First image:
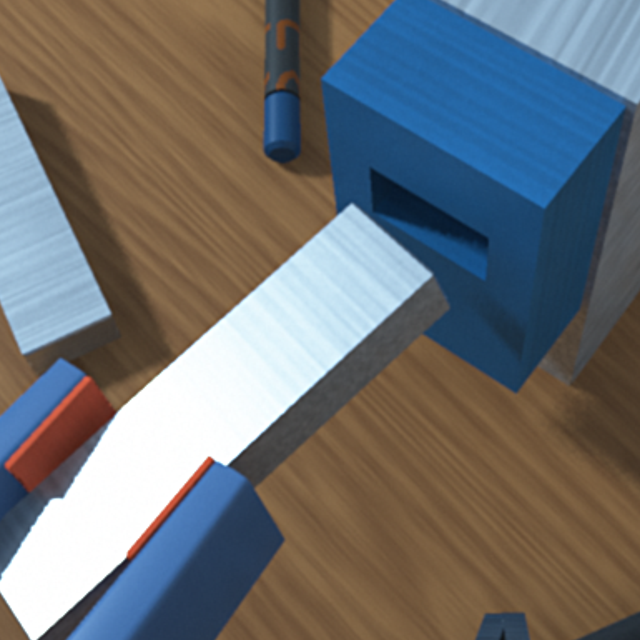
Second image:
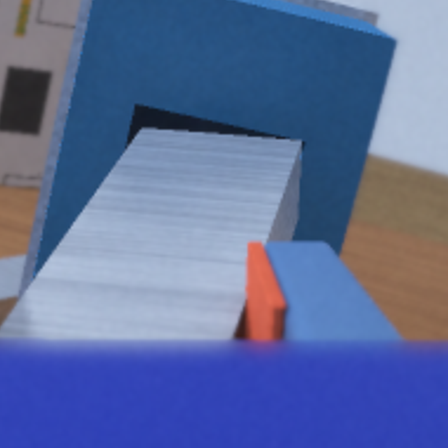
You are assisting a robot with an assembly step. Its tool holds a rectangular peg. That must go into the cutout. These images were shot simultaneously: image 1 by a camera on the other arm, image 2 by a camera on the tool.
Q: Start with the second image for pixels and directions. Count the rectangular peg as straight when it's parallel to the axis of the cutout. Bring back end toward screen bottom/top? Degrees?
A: Toward screen top, 8°
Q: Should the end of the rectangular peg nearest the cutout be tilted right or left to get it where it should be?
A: left
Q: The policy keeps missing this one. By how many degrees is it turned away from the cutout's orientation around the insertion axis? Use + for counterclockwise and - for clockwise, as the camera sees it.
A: 12°
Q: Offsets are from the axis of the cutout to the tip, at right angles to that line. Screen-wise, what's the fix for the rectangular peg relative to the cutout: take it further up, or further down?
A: Take it further down on the screen.
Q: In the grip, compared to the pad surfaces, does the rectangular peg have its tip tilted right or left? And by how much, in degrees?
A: right, 14°
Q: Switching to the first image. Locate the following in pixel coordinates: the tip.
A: x=402, y=253
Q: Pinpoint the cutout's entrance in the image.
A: x=428, y=224
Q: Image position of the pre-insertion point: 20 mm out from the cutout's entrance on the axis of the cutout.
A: x=339, y=330
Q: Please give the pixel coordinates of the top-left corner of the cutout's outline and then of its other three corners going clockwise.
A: x=369, y=166, x=489, y=238, x=485, y=281, x=372, y=212
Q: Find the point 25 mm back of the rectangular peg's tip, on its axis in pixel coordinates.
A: x=263, y=380
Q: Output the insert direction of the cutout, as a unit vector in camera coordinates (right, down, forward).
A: [0.60, -0.72, 0.36]
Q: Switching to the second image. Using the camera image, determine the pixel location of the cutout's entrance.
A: x=209, y=171
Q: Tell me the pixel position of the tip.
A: x=220, y=172
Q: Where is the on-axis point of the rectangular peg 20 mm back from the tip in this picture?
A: x=183, y=246
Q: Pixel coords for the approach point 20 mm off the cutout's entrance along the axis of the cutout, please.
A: x=223, y=217
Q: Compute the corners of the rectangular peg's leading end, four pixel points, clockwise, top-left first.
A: x=146, y=130, x=298, y=142, x=294, y=213, x=146, y=200
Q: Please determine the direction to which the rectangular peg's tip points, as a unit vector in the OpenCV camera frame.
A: [0.23, -0.44, 0.87]
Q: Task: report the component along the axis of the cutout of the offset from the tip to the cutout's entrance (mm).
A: 6.4 mm
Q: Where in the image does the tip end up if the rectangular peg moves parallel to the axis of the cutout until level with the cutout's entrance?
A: x=216, y=159
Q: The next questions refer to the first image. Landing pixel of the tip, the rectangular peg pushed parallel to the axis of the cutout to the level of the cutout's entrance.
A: x=430, y=220
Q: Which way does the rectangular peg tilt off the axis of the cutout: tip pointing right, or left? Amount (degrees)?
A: right, 8°
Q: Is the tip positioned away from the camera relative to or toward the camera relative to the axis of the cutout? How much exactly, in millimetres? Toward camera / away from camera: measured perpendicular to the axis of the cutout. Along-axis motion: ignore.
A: toward, 1.5 mm
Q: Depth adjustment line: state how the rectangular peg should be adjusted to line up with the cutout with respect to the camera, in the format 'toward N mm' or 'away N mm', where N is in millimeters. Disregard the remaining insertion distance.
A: away 1.5 mm
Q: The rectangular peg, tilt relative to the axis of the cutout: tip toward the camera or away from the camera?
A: toward
